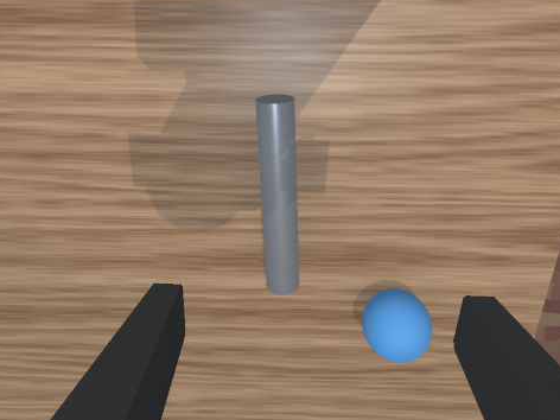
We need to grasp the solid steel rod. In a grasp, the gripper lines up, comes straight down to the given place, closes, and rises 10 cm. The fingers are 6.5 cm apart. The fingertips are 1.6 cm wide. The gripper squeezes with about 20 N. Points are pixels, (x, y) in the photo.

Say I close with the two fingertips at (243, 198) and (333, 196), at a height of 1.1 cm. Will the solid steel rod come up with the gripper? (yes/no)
yes
